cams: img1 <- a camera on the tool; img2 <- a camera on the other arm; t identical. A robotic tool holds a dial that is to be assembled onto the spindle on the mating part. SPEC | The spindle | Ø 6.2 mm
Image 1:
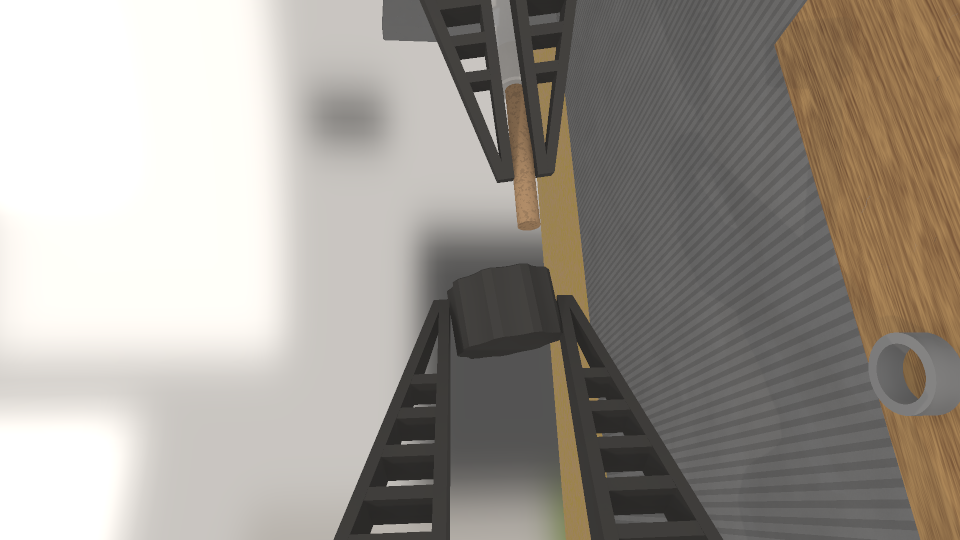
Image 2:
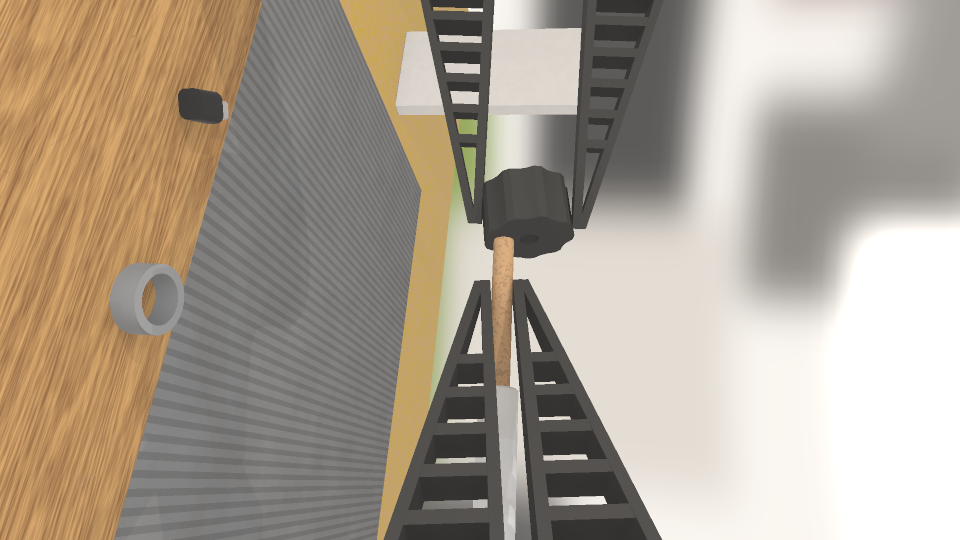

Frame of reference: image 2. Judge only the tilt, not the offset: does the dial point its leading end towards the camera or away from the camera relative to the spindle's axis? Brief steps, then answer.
Leading end at (529, 239)
10 mm back along its center line: (526, 213)
If it were straight, that would be at (529, 213)
The difference has a component of 0.6 px away from the camera
At about 1.36 px/mm, that's 0.6 / 1.36 = 0.4 mm
Its tail end leans asin(0.4 / 10) = 2° that way, so its leading end points towards the camera
=> towards
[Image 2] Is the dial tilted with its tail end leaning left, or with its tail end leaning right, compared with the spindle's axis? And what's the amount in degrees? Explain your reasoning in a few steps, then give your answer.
Leading end at (529, 239)
10 mm back along its center line: (526, 213)
If it were straight, that would be at (529, 213)
The difference has a component of 3.3 px left
At about 2.9 px/mm, that's 3.3 / 2.9 = 1.1 mm
Its tail end leans asin(1.1 / 10) = 6° that way, so its leading end points right
=> left, 6°
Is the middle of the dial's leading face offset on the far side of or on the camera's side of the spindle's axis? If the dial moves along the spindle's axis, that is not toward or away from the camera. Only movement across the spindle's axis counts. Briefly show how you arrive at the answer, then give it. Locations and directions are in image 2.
Image 2: leading end at (529, 239), spindle at (503, 240)
Image 1: leading end at (498, 282), spindle at (529, 225)
Let g be the gap along the axis, d the offset away from image 2's camera, and s the offset to the right in image 2
s ≈ 8.0 mm
In image 2 it looks 0.9 mm out along the axis: 0.91 g - 0.42 d + 0.01 s = 0.9
In image 1 it looks 15.4 mm out along the axis: 0.91 g + 0.42 d - 0.06 s = 15.4
Solving: g = 9.2 mm, d = 17.9 mm
=> far side
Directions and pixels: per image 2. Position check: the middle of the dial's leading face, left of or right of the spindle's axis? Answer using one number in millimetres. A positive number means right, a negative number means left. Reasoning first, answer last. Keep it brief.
Leading end at (529, 239), spindle at (503, 240)
Gap along the axis ≈ 9.2 mm
Pushed straight on, it lands at (528, 264)
Its miss has a component of 25.3 px right
Scale that way ≈ 3.15 px/mm
Offset = 25.3 / 3.15 = 8.0 mm
=> 8.0
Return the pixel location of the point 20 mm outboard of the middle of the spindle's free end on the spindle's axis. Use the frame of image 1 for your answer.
(536, 296)
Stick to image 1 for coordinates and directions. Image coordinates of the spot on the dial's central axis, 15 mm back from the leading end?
(508, 331)
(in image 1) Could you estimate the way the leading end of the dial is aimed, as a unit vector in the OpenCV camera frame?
[-0.17, -0.94, 0.31]
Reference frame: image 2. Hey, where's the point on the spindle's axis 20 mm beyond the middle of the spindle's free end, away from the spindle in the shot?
(506, 183)
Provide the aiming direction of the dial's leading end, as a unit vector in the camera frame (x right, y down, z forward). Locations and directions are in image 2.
[0.06, 0.91, -0.42]
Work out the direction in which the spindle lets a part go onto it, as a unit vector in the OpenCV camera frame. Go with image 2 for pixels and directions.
[-0.05, 0.93, -0.37]
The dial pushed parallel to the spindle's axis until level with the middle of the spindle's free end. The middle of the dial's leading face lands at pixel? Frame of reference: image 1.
(496, 252)
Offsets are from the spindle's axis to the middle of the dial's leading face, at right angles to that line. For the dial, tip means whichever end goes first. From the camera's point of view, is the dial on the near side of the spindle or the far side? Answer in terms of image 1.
The far side.
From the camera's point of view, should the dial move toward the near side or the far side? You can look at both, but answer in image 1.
Toward the near side.
